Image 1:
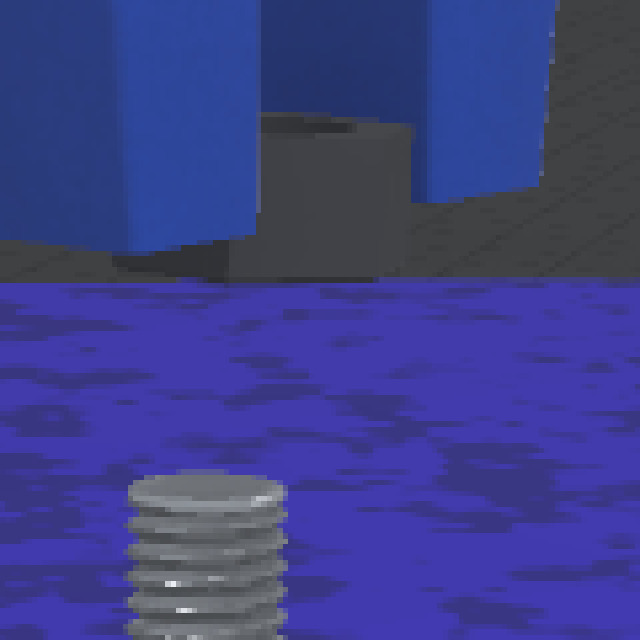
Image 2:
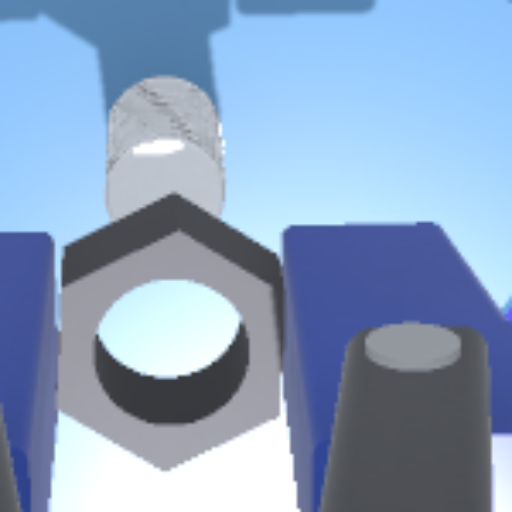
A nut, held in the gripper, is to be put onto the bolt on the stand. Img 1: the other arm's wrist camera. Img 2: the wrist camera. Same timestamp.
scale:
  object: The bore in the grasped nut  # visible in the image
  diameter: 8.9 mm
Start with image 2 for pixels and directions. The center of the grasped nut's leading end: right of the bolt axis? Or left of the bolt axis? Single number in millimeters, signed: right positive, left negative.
0.0
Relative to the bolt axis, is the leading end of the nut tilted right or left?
Left
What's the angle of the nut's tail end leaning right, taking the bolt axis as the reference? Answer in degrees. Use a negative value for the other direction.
2
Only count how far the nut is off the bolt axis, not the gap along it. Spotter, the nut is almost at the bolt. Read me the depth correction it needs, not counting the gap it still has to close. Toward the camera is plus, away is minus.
+3.2 mm
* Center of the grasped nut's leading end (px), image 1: [261, 267]
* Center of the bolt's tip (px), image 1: [207, 486]
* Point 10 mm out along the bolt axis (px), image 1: [208, 282]
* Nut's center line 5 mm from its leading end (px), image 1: [264, 163]
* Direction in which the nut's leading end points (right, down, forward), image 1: [-0.02, 0.99, 0.16]
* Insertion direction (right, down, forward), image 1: [0.00, 0.98, 0.19]
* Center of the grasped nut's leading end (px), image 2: [167, 307]
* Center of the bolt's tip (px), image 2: [165, 195]
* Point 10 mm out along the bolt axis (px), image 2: [165, 251]
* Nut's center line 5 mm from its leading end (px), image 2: [170, 340]
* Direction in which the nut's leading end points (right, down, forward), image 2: [-0.04, -0.23, 0.97]
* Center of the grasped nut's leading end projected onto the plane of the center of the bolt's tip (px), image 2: [166, 241]
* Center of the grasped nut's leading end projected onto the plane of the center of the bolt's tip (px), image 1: [258, 494]
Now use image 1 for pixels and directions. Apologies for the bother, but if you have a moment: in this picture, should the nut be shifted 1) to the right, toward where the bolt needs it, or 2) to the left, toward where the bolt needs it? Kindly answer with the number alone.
2
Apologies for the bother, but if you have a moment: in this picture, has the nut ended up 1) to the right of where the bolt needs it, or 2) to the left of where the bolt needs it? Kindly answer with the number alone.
1
